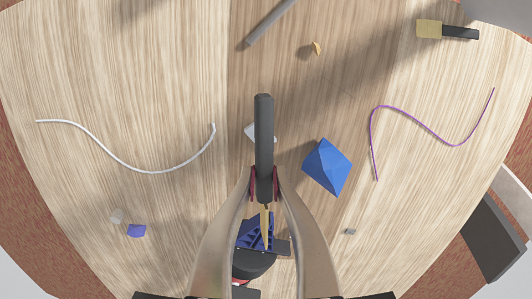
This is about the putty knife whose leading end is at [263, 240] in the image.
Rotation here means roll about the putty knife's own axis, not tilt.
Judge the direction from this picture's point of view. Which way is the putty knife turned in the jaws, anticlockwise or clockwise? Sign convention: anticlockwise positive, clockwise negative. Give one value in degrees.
10
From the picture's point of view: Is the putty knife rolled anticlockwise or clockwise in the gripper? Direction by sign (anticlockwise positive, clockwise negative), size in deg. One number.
10
